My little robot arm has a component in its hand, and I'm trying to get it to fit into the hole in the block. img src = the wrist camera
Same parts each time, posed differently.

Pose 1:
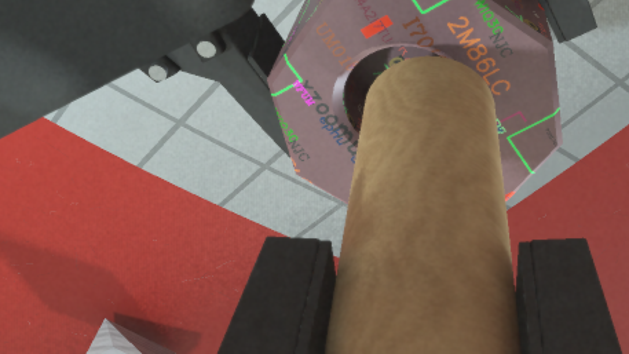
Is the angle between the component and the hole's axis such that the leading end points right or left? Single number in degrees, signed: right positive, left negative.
-1.1
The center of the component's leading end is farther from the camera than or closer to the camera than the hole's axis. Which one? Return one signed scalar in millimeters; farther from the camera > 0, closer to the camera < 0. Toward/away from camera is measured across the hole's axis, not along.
-2.2
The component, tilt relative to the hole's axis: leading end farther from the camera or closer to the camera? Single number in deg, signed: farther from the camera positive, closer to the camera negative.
-1.7
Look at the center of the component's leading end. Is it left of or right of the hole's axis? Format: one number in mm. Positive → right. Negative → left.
5.3

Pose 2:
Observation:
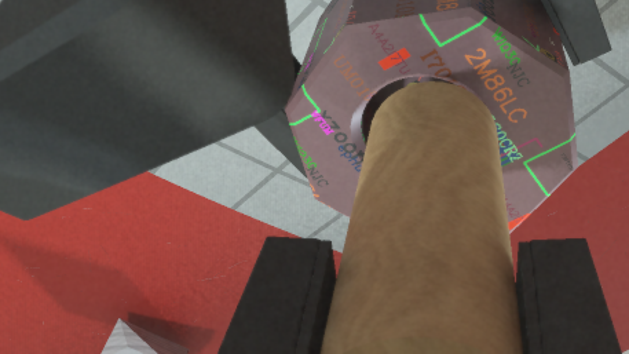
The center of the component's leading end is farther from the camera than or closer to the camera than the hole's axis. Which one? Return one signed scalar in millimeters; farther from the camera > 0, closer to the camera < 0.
-1.2
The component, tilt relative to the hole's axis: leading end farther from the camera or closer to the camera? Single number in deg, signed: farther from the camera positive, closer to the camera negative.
7.6
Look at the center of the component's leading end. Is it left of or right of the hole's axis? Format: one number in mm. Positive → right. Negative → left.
2.4

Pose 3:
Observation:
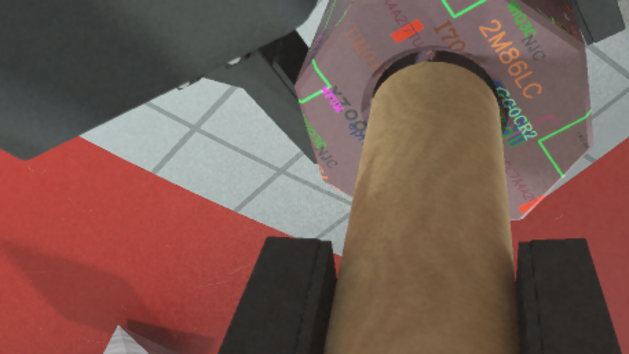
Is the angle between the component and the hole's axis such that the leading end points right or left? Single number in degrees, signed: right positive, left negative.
0.0
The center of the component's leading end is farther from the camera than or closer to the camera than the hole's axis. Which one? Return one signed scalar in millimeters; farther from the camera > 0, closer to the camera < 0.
0.0
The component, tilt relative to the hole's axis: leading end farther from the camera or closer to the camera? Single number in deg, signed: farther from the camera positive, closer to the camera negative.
0.0
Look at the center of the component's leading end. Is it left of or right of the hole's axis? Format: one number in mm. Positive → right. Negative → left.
0.0

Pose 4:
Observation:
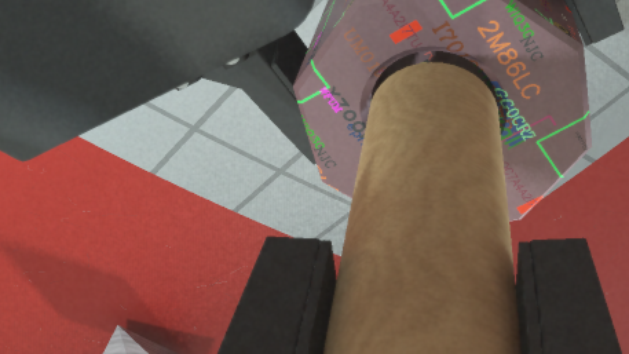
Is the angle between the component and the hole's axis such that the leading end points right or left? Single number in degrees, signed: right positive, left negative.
-0.2
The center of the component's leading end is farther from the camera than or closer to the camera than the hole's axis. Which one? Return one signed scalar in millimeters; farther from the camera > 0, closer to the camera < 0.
0.0
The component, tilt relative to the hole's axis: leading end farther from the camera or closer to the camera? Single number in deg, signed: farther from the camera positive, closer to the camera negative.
0.2
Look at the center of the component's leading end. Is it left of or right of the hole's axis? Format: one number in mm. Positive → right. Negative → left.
0.1

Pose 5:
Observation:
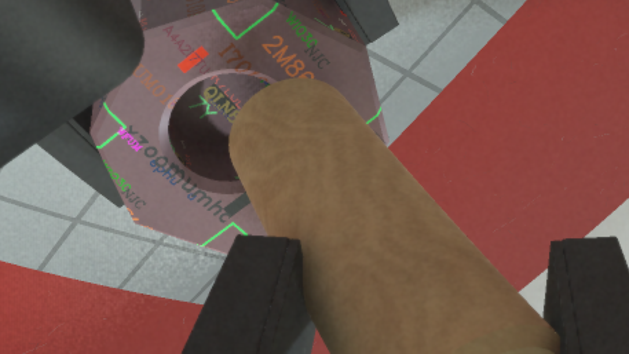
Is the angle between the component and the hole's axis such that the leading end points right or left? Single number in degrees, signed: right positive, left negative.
-7.7
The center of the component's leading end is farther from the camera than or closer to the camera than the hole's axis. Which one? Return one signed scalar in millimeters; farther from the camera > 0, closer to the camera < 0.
-0.2
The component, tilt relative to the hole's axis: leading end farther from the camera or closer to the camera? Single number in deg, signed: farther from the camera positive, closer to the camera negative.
0.4
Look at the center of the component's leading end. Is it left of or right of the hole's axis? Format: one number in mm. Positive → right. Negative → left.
11.8
